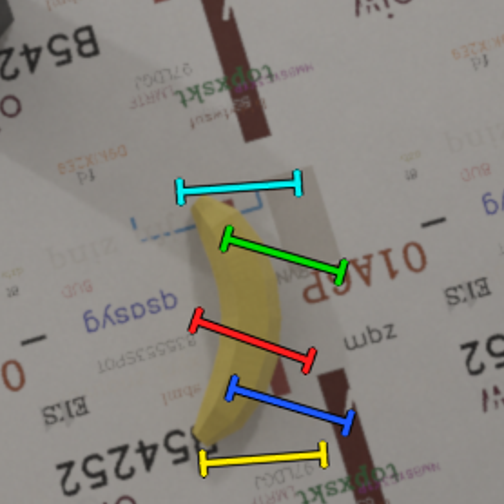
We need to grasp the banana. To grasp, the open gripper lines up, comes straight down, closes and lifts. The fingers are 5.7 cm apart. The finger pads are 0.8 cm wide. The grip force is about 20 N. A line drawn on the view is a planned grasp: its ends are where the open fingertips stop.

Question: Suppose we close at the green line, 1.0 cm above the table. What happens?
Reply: A finger hits the banana on the way in.
